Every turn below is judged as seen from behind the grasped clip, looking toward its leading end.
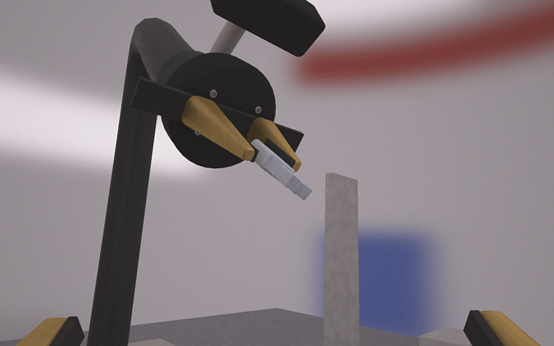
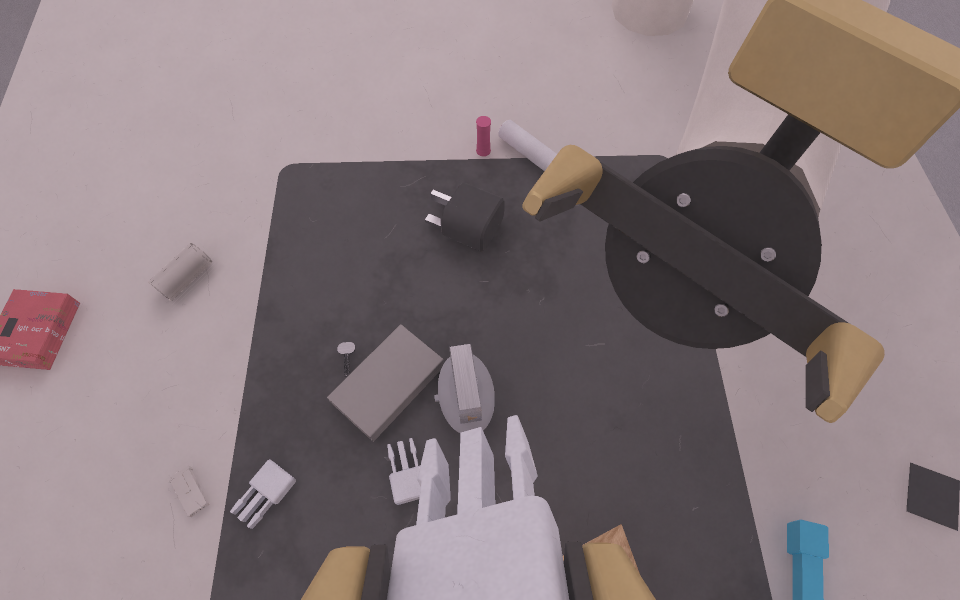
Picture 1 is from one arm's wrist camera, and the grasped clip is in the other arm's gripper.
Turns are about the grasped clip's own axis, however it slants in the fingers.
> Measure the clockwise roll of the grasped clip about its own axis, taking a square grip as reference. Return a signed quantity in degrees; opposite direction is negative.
-19

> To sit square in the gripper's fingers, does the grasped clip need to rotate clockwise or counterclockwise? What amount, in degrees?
clockwise, 19 deg
